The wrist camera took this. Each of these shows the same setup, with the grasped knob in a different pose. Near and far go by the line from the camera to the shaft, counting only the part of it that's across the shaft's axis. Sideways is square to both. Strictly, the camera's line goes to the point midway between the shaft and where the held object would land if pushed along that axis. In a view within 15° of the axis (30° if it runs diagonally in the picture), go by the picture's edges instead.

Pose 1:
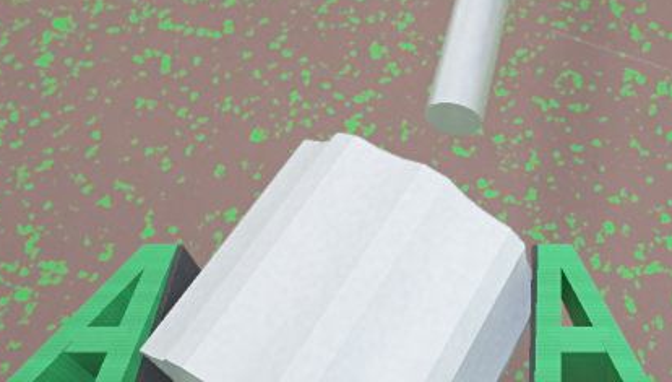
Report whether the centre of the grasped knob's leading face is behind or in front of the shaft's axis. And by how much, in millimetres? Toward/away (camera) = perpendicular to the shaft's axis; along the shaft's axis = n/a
3.6 mm in front

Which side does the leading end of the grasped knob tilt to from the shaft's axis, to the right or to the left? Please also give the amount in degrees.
19° right

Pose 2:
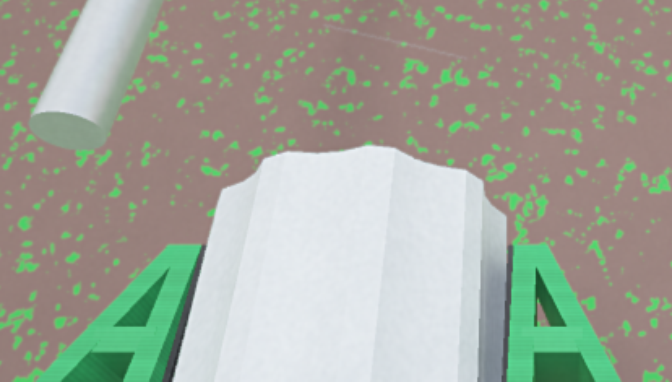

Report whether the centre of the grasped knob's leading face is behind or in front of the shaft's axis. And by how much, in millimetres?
0.6 mm behind

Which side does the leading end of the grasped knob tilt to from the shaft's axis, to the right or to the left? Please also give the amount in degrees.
2° left

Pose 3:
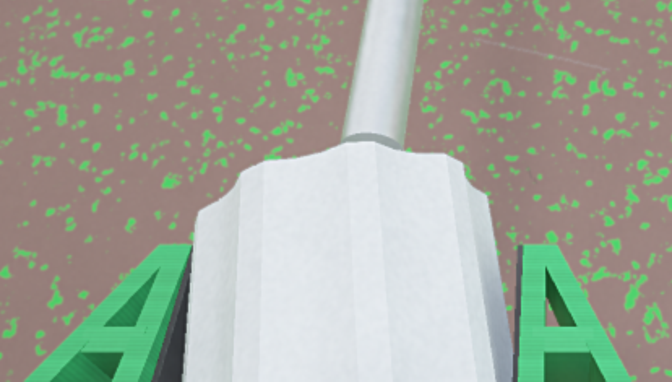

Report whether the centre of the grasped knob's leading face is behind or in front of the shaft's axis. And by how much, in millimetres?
0.5 mm behind

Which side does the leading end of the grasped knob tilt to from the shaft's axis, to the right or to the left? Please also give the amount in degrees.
11° left

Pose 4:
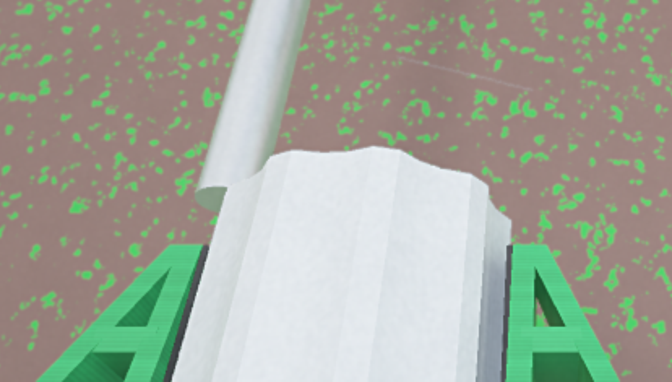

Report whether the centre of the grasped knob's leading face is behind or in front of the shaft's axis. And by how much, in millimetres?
6.7 mm in front

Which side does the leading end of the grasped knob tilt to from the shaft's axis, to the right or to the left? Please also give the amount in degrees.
1° right

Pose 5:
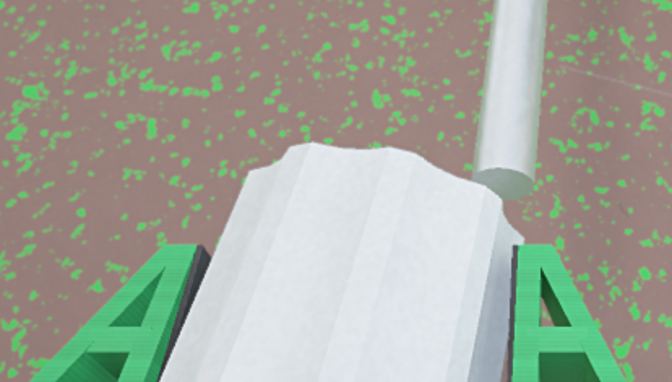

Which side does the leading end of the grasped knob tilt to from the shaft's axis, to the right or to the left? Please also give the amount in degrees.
5° right

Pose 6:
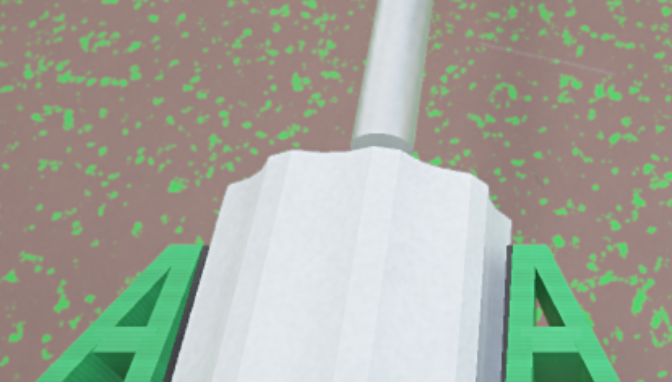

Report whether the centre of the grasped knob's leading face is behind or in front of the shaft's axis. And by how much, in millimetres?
0.0 mm

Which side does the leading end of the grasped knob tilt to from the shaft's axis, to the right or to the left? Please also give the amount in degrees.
0°

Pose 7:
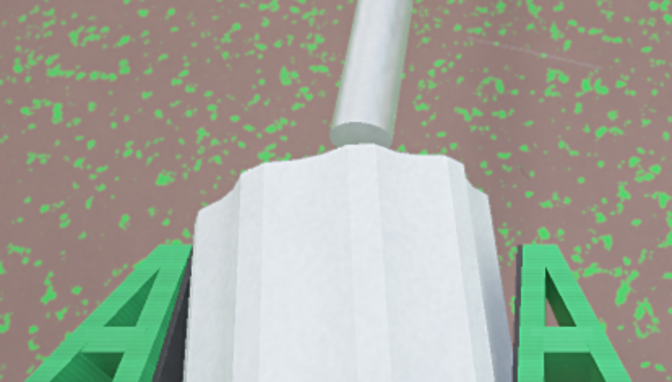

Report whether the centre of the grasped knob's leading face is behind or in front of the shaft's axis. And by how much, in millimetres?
0.0 mm

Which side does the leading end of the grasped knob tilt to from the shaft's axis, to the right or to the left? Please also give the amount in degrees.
11° left

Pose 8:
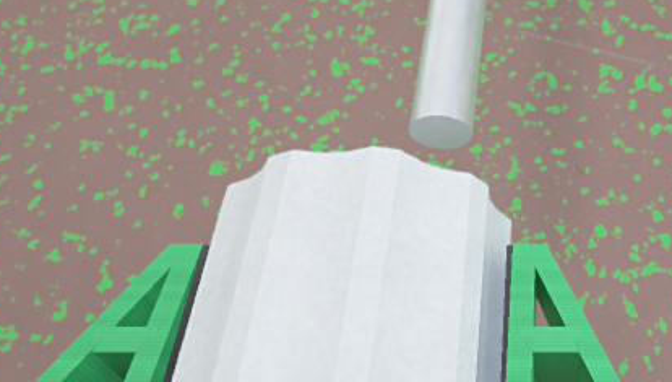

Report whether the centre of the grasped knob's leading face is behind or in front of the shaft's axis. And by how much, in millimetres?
3.4 mm behind

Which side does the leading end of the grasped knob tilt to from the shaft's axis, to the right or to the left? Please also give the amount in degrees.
1° left
